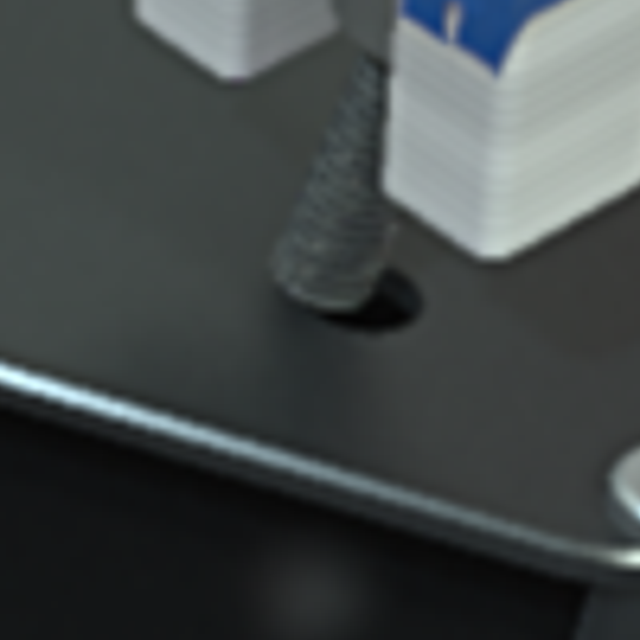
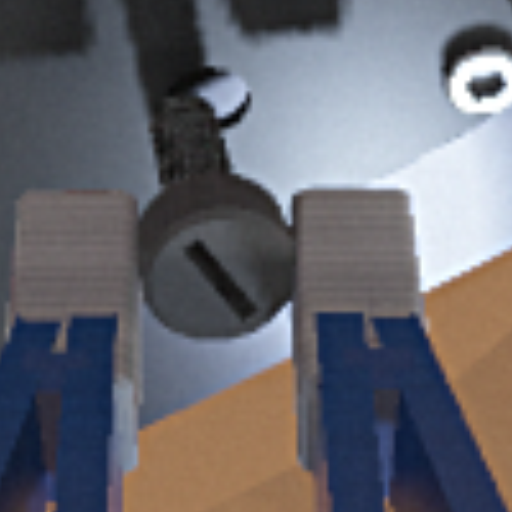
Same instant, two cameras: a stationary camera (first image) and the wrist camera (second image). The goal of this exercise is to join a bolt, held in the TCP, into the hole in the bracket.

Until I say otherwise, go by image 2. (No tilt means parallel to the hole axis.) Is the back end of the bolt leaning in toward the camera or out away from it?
toward

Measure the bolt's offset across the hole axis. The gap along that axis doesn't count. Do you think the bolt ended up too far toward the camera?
No

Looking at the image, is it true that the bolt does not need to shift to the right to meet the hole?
No

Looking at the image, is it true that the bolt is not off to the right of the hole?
Yes

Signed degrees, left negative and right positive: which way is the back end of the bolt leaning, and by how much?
+4°
